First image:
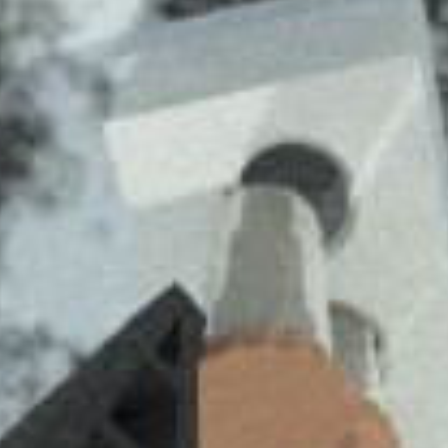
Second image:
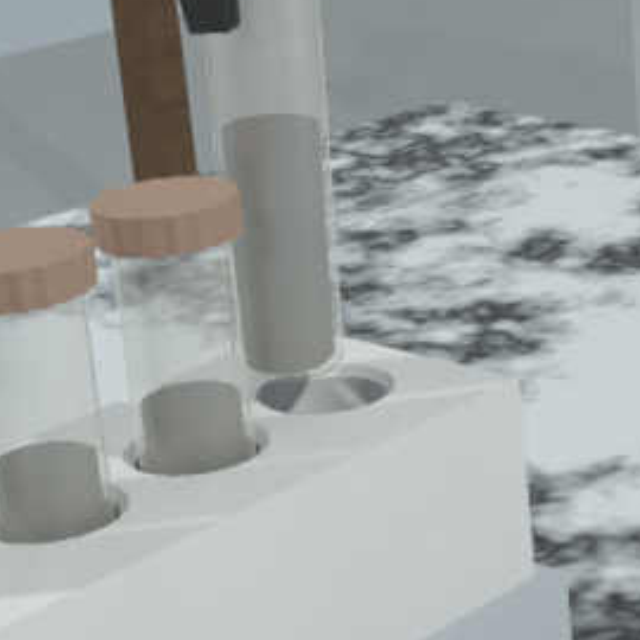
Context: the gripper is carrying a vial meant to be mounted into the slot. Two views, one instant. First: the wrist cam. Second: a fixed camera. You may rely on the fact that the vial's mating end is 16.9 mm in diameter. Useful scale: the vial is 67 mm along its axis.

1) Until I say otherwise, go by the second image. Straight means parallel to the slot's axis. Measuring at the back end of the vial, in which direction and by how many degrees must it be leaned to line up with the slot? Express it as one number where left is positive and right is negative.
+2°
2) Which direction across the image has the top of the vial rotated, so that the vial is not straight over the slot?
Right
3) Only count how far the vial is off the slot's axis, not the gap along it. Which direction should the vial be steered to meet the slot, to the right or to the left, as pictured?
It should be steered to the right.
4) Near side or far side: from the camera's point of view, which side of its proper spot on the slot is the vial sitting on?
Far side
